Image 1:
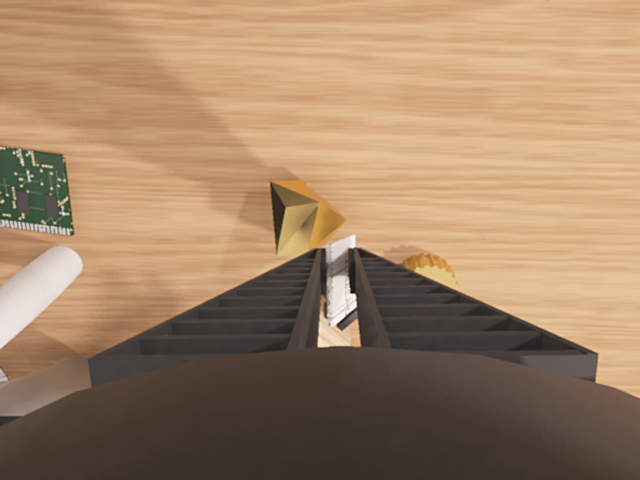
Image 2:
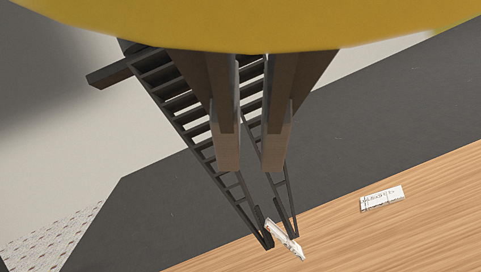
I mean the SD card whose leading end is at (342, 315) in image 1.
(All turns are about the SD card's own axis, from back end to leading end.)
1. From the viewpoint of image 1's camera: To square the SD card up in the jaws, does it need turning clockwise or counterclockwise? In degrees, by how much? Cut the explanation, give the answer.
counterclockwise, 25°
